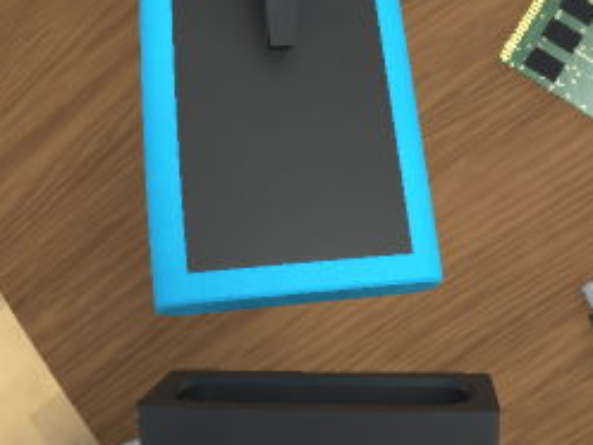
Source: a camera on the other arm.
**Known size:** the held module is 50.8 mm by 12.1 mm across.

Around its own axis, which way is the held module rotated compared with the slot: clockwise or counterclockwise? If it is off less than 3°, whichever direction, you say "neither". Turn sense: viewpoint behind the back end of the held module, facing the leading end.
counterclockwise
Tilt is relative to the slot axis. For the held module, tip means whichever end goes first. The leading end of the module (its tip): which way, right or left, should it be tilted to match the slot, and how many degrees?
Left, 5.6°
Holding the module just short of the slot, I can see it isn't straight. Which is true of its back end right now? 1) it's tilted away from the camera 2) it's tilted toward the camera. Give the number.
1
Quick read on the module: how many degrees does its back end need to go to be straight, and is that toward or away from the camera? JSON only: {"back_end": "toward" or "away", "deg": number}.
{"back_end": "toward", "deg": 20.4}
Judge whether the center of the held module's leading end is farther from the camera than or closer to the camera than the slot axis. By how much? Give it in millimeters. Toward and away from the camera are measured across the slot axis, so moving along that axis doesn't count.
farther, 1.4 mm
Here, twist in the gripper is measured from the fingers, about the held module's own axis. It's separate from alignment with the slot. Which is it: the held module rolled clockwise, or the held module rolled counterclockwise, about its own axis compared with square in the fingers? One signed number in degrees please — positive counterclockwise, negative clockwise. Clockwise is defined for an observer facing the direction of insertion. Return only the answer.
2.5
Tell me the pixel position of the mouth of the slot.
(320, 389)
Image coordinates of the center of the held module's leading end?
(301, 298)
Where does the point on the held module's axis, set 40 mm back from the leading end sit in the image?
(278, 89)
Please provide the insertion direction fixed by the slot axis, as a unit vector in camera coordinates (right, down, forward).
[0.00, 0.98, 0.20]
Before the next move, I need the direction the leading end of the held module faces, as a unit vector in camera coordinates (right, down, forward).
[0.14, 0.98, -0.14]
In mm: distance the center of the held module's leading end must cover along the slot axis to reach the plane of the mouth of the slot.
16.1 mm
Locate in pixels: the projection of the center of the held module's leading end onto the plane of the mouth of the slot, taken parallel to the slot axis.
(304, 387)
